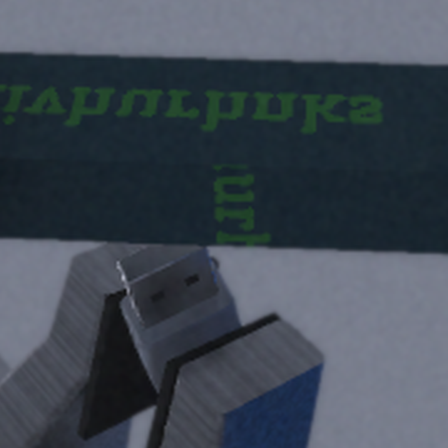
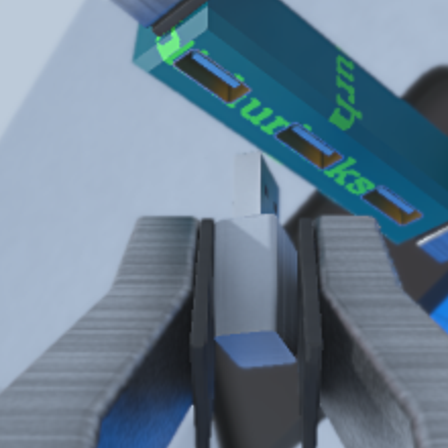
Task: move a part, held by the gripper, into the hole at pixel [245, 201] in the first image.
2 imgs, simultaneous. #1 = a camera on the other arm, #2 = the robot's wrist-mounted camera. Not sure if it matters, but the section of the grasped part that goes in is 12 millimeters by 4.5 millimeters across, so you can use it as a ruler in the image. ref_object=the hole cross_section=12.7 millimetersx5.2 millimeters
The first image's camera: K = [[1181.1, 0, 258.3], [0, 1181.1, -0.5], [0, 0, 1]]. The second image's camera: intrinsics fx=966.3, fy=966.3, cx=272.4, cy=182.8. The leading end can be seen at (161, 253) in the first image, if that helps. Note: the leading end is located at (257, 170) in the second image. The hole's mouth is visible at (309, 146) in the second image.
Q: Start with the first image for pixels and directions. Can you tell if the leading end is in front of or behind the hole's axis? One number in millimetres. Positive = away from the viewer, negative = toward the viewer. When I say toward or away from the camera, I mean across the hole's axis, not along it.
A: +2
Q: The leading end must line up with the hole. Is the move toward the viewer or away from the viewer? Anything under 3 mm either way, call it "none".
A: none
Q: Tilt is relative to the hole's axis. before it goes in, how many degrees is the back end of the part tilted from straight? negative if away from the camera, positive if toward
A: -3°
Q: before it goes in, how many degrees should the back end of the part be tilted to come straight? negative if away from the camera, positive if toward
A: +3°
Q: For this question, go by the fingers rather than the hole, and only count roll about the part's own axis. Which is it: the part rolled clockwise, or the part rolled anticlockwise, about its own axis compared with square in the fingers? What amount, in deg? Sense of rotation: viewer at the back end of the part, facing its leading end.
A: anticlockwise, 16°
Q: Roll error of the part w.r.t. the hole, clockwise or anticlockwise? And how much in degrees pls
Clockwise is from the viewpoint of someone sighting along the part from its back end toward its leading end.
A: clockwise, 29°
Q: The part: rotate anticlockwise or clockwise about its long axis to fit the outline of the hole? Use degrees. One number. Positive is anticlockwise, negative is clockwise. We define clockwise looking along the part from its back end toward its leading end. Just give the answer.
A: +29
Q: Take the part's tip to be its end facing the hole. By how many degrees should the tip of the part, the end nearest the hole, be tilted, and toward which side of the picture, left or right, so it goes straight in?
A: 7° to the right
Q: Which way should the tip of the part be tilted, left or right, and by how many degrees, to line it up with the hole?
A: Right, 7 degrees
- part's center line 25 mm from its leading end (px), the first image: (191, 347)
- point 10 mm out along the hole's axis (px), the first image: (247, 249)
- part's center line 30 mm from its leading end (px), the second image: (256, 346)
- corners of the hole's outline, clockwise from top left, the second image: (274, 135), (295, 122), (343, 157), (322, 169)
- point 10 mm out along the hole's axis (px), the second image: (309, 191)
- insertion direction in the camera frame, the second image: [0.03, -0.79, 0.61]
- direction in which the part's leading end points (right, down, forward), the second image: [-0.01, -0.86, 0.50]
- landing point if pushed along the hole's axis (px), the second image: (259, 114)
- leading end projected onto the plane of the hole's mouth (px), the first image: (155, 194)
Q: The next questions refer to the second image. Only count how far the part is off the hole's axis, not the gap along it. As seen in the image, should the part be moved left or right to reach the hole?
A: Right
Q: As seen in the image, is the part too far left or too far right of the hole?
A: Too far left
